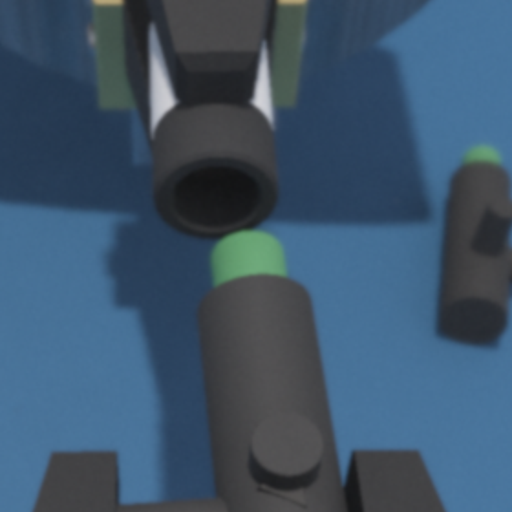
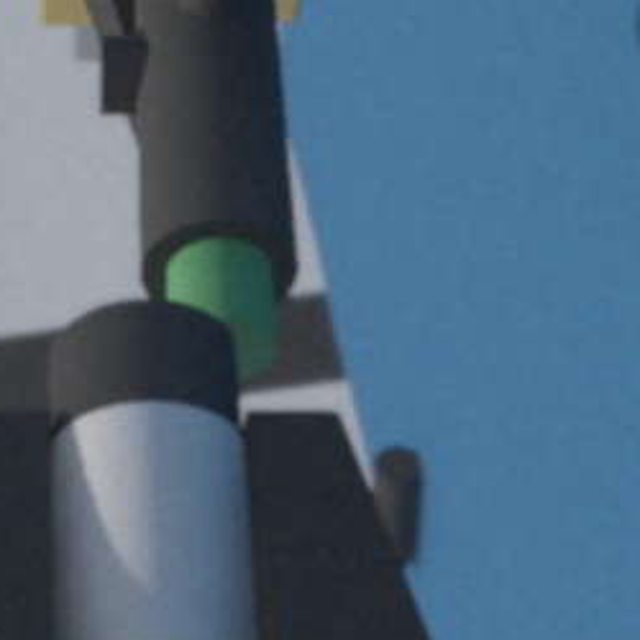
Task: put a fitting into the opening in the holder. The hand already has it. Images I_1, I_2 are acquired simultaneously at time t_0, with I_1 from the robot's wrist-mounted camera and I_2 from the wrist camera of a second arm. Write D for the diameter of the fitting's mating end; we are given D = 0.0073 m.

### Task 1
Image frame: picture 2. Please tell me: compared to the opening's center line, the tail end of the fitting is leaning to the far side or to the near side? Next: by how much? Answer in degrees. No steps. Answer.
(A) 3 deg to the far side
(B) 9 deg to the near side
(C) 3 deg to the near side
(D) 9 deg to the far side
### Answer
A
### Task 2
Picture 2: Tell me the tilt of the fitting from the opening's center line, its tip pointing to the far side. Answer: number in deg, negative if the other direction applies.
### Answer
-3
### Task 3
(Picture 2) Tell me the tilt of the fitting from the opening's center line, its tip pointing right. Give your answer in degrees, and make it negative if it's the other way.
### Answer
-1
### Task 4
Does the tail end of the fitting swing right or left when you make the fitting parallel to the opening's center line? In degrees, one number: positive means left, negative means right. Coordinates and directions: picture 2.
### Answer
+1
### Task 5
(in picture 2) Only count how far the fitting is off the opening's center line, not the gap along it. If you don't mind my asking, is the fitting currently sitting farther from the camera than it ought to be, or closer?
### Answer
farther
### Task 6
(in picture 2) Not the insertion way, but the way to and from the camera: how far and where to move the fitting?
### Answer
3.7 mm closer to the camera
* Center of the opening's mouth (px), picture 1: [216, 200]
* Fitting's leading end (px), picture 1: [246, 254]
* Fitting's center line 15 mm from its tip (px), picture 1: [263, 380]
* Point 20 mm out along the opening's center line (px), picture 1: [225, 371]
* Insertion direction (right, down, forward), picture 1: [-0.03, -0.85, 0.53]
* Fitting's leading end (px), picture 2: [223, 351]
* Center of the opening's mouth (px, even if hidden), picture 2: [143, 349]
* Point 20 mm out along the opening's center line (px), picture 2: [133, 120]
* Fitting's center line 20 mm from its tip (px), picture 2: [212, 139]
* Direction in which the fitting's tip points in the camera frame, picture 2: [-0.03, 0.82, -0.58]
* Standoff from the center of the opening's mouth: 1.9 mm
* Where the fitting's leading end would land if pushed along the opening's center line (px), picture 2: [224, 375]
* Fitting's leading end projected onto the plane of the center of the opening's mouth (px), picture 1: [245, 239]
